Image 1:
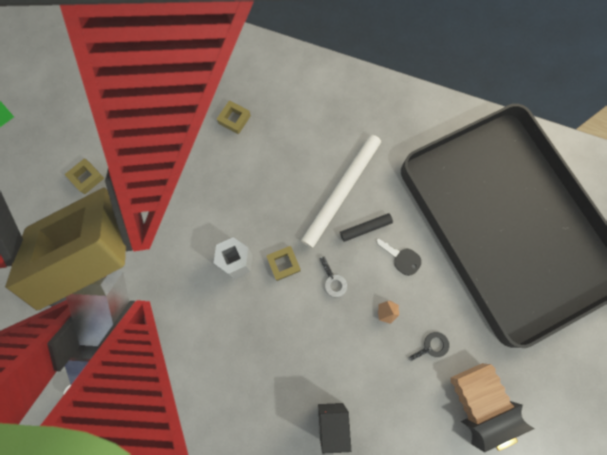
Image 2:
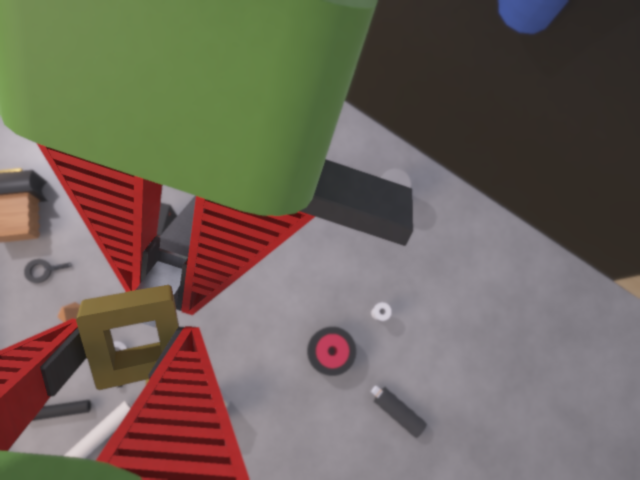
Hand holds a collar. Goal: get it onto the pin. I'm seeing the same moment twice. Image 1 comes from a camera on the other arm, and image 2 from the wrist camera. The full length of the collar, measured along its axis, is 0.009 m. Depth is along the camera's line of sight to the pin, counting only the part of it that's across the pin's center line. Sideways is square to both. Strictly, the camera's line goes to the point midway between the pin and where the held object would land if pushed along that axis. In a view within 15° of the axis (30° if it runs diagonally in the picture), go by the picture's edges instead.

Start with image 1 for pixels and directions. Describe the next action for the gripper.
Tilt the collar's rear end 27 deg right, pivoting on its leading end. Twist it 18 deg clockwise, as seen from its rear end. Move the collar 1 mm right and 1 mm away from the camera. Then guide it straight on.

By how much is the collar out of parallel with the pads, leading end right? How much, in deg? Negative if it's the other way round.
23

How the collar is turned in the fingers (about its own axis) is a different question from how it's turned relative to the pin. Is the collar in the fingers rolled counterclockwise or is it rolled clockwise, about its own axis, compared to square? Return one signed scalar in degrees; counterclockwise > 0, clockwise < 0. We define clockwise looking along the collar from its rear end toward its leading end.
4

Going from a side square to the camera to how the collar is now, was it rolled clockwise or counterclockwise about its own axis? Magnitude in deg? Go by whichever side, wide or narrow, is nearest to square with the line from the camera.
Clockwise, 29 deg
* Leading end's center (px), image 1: (85, 257)
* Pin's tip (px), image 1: (93, 276)
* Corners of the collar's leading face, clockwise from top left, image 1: (50, 250), (127, 211), (126, 266), (35, 313)
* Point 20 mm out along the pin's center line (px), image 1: (77, 209)
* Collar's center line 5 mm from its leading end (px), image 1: (71, 245)
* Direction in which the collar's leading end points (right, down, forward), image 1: [0.35, 0.68, 0.65]
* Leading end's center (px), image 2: (135, 327)
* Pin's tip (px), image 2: (145, 316)
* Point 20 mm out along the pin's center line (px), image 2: (111, 363)
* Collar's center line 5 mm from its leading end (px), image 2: (134, 336)
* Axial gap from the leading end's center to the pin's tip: 7 mm
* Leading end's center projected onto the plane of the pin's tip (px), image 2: (145, 312)
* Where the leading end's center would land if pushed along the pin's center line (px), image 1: (90, 279)
